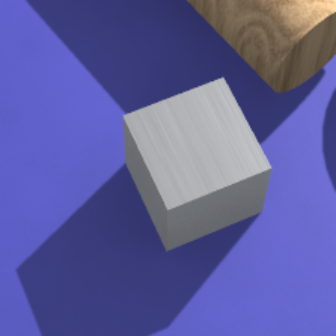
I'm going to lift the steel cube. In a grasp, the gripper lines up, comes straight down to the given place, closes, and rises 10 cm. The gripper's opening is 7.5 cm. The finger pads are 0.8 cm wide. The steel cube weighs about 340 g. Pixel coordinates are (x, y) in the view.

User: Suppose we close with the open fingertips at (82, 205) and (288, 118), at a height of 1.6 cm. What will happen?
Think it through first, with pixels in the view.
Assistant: Way in: clear.
The fingers overlap it by 1.9 cm from their tips.
Width at the pads: 3.4 cm
Once gripped, the pads press on it head-on.
Weight: about 340 g
Center of mass: (194, 165), 0.3 cm horizontally from the middle of where it's gripped
The pads can hold that.
Answer: It's held firmly, and lifts cleanly.
